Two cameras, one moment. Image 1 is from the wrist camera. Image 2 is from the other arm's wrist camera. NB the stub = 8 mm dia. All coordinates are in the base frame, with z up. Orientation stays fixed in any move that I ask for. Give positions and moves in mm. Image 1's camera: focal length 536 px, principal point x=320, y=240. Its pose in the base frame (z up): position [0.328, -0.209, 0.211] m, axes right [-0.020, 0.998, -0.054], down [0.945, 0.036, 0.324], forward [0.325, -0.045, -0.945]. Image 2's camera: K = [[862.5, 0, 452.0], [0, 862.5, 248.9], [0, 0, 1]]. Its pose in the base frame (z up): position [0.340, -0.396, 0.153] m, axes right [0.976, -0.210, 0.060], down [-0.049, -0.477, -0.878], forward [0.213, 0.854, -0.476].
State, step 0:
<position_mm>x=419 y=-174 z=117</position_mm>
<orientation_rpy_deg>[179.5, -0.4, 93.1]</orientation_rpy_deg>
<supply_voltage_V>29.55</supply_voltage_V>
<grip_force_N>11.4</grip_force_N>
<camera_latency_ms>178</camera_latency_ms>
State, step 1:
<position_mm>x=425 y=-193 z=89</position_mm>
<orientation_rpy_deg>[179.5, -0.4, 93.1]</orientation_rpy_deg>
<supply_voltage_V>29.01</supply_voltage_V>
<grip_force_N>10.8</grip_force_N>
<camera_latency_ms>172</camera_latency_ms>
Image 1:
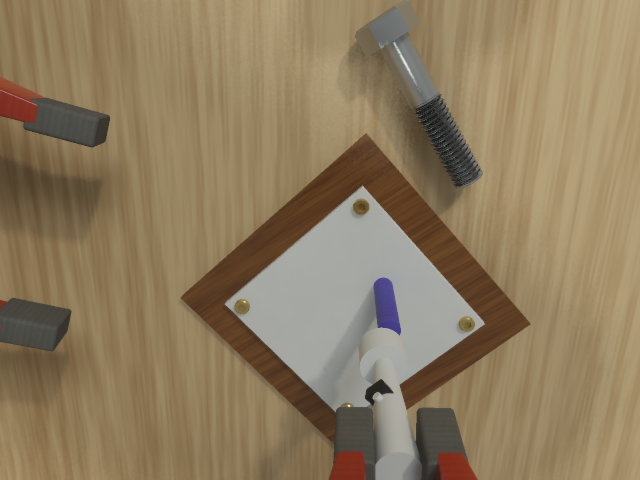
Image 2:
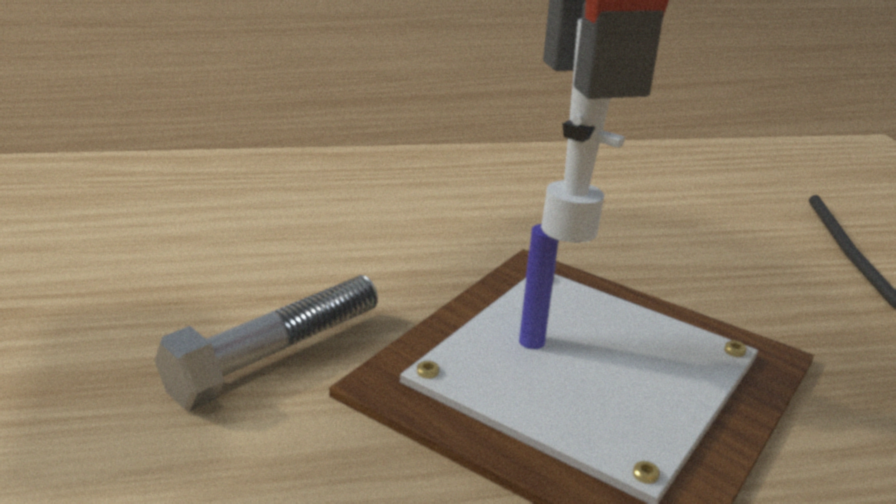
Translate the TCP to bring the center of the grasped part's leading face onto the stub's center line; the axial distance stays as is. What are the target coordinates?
x=419 y=-190 z=89
